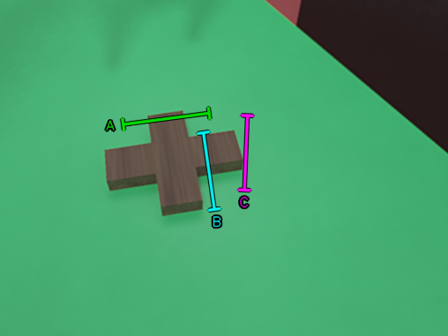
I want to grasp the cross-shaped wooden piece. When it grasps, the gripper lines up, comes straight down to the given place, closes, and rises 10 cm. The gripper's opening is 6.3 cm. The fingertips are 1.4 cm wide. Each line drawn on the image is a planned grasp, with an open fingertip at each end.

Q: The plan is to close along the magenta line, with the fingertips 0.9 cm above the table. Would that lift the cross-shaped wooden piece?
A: No
